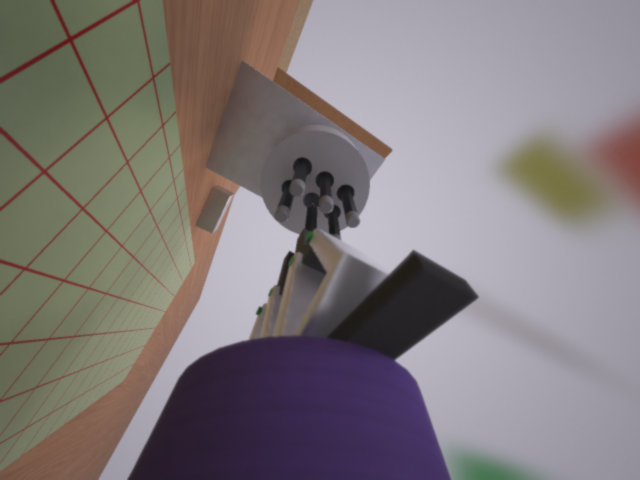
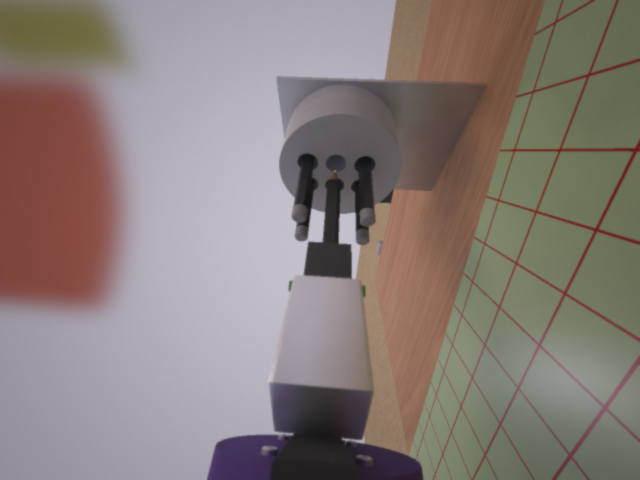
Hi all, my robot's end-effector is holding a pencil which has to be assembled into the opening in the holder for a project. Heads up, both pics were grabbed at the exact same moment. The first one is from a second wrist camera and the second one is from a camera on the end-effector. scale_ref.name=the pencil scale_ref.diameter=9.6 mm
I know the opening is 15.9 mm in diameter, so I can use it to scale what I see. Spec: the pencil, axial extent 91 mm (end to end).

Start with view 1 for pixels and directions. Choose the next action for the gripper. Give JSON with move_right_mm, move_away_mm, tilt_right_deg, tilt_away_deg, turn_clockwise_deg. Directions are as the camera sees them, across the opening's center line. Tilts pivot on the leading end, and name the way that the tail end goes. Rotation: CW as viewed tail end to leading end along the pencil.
{"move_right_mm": -0.9, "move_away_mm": 0.2, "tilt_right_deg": 0, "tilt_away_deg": 0, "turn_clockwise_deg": 0}
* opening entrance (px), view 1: (311, 200)
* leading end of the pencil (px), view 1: (312, 203)
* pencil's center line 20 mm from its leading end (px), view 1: (312, 213)
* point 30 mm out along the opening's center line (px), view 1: (310, 215)
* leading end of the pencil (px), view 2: (334, 170)
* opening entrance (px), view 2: (336, 163)
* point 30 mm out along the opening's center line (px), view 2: (334, 191)
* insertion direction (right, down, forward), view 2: [0.07, -0.82, 0.57]
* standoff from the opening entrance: 0.71 cm
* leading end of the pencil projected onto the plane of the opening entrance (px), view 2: (335, 164)
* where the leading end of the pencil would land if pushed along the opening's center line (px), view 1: (312, 200)
